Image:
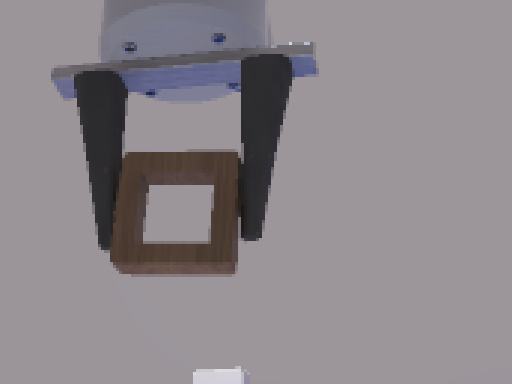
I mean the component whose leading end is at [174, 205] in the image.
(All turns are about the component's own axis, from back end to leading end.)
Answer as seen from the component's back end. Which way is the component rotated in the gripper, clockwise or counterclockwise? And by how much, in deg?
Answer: counterclockwise, 5°
